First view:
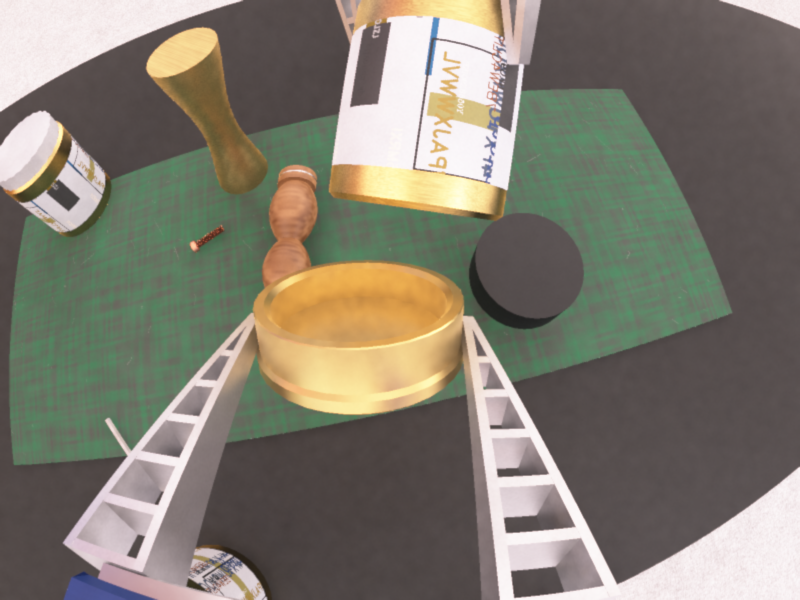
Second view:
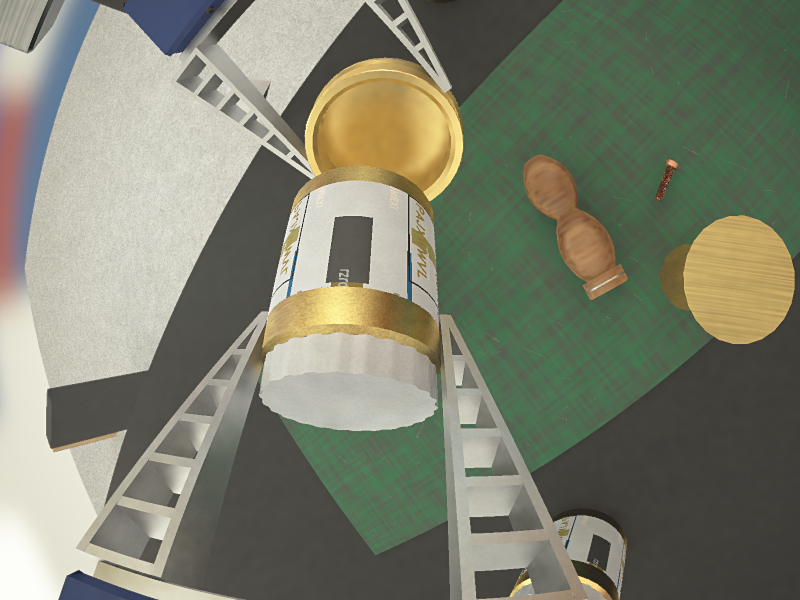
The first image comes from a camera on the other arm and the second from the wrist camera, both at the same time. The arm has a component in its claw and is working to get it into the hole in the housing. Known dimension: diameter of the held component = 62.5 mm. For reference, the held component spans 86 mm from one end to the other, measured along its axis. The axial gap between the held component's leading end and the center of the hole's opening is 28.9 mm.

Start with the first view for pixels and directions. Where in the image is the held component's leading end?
(415, 207)

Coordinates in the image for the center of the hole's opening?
(357, 294)

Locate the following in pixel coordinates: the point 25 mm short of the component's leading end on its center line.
(425, 139)

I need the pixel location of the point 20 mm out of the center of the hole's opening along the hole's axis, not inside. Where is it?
(355, 240)

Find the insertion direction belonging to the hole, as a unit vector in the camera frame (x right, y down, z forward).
[0.00, 0.90, 0.43]

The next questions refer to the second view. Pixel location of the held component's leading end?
(362, 217)

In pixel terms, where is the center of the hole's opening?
(383, 146)

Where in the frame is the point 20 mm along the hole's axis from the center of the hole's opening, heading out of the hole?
(380, 164)

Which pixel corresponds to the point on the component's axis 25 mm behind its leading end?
(358, 261)

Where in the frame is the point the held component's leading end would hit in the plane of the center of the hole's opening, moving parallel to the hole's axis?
(368, 187)

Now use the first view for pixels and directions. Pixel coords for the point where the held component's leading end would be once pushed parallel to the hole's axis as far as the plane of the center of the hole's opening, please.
(414, 282)

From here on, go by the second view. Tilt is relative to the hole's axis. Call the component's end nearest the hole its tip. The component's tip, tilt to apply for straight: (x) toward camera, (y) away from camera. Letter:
y

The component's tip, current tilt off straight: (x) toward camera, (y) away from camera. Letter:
x

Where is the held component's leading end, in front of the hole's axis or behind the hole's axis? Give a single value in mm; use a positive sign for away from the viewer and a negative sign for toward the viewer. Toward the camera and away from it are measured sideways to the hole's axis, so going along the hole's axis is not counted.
23

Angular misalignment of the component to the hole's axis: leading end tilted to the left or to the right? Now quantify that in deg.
4 degrees left

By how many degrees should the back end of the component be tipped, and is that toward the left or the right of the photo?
4°, toward the left.

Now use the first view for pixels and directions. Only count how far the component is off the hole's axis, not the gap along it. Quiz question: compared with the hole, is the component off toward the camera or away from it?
Away from it
